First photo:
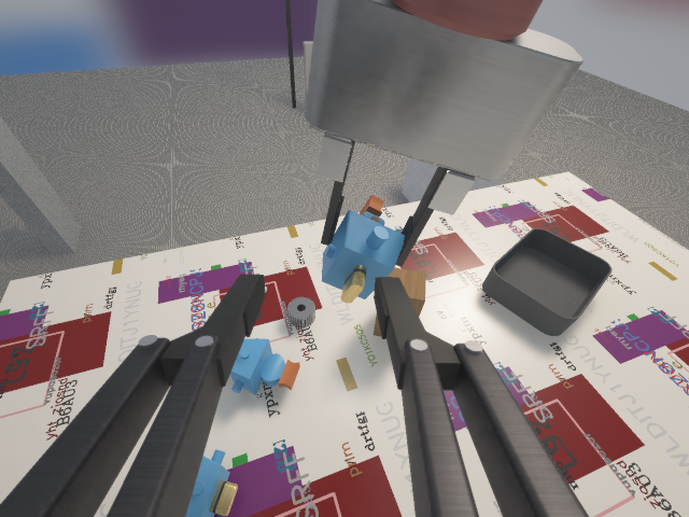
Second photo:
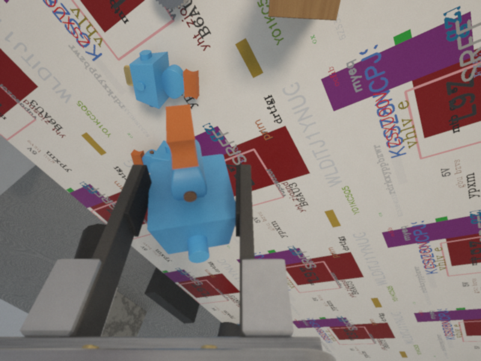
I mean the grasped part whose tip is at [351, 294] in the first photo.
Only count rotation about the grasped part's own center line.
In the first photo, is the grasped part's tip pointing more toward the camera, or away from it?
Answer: toward

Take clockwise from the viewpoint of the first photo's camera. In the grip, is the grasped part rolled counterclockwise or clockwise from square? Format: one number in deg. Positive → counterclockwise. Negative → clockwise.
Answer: -11
